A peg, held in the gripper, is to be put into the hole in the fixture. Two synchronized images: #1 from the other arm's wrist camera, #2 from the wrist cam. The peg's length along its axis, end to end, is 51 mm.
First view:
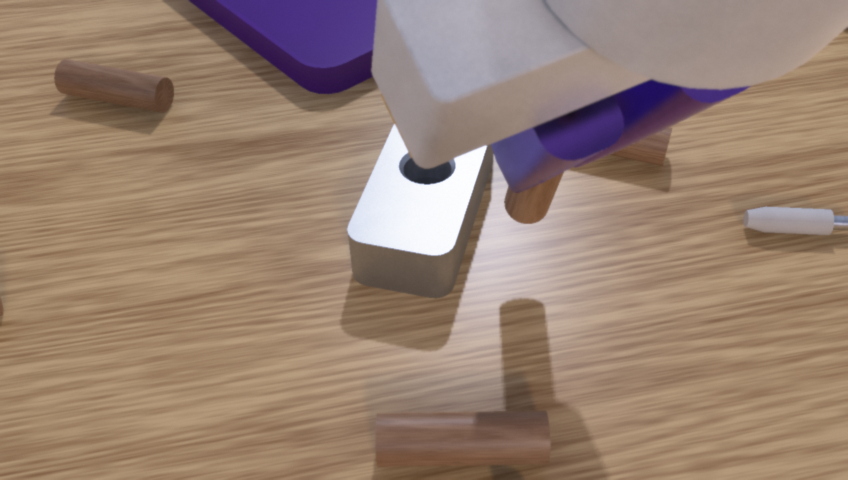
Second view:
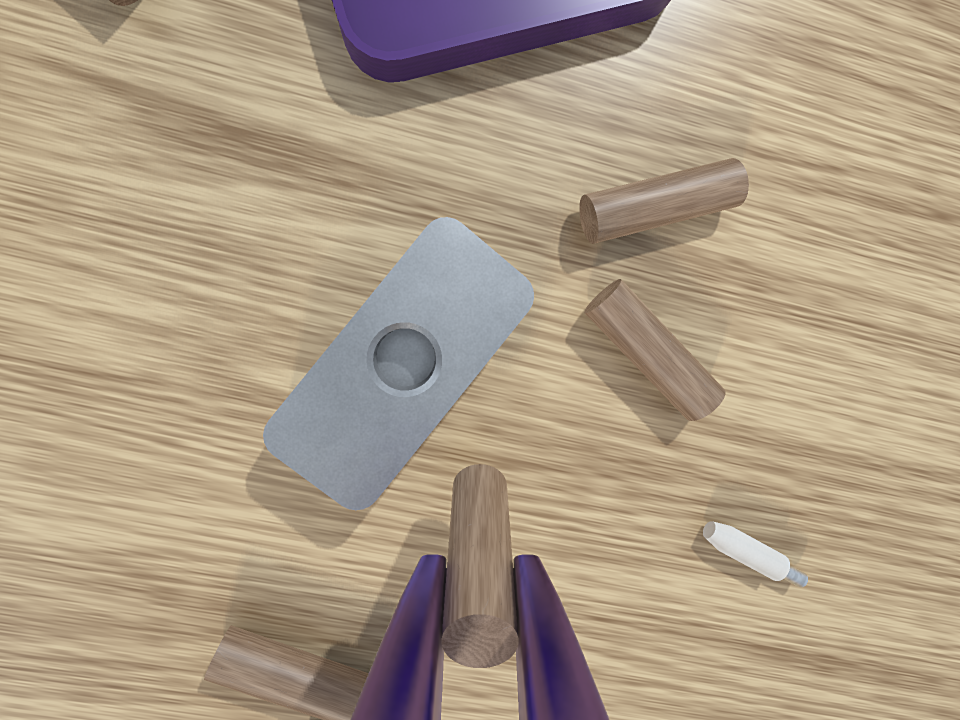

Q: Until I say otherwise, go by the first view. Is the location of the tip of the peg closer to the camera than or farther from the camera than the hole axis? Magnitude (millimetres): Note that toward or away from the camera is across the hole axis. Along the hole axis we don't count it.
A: Closer, 22.3 mm

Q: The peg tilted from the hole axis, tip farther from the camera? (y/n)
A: Yes
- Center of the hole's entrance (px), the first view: x=427, y=165
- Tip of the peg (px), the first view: x=526, y=203
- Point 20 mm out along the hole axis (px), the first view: x=426, y=123
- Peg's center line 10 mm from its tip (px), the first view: x=530, y=191
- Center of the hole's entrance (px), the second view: x=404, y=359
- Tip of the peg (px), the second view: x=480, y=486
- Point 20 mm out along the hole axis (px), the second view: x=402, y=364
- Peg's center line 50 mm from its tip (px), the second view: x=480, y=638
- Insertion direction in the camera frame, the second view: [-0.11, -0.06, 0.99]
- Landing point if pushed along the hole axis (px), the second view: x=478, y=483
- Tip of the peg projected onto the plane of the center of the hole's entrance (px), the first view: x=525, y=209
